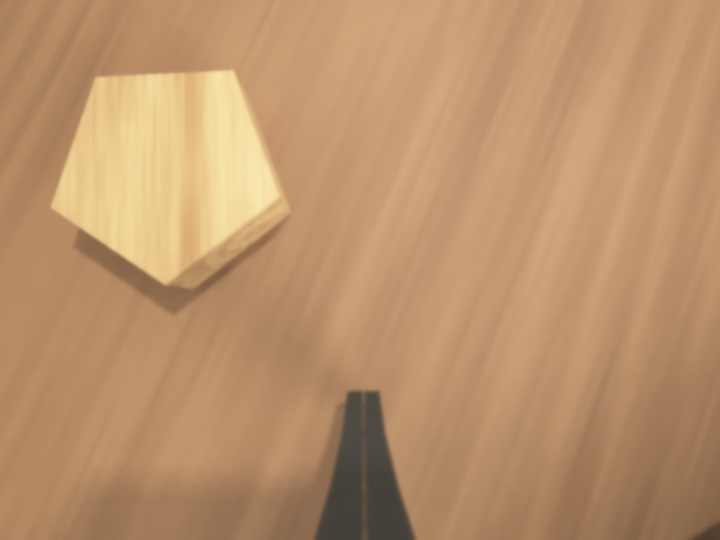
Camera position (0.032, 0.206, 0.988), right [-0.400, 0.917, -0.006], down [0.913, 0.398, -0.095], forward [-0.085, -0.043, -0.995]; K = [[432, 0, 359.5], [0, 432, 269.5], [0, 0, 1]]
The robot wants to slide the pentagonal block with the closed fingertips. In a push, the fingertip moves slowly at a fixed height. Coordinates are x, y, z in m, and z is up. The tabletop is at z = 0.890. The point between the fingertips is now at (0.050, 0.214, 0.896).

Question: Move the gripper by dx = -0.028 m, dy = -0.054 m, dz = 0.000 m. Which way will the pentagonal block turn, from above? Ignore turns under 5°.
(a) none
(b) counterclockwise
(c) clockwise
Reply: a

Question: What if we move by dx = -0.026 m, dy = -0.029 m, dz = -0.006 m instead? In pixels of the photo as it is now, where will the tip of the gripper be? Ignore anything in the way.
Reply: (295, 241)

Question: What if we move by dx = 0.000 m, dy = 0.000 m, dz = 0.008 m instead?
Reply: (363, 415)

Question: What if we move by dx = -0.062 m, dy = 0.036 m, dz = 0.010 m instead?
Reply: (660, 192)

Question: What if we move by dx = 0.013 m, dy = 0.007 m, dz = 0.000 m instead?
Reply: (367, 480)
